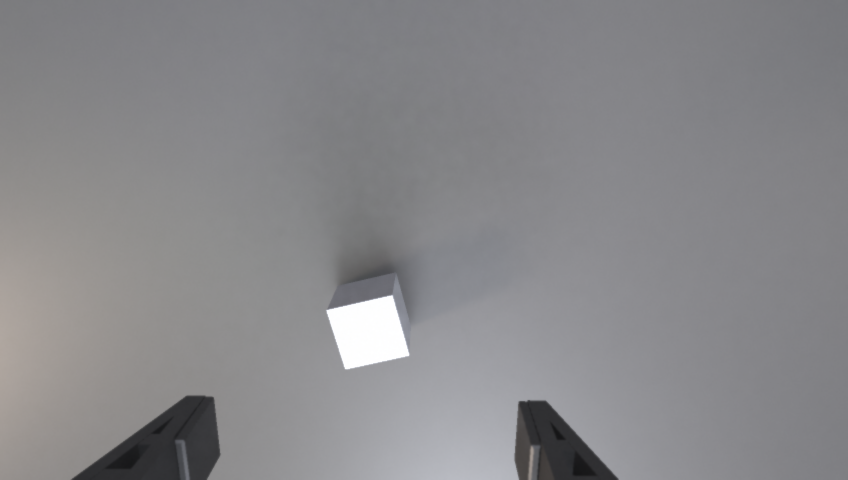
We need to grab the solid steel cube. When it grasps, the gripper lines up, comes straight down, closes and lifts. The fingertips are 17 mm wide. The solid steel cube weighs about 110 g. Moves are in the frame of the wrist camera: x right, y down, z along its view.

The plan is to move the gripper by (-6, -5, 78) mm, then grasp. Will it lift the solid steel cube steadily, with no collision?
Yes.

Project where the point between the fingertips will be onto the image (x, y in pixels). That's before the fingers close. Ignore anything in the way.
(374, 345)

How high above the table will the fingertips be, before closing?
13 mm
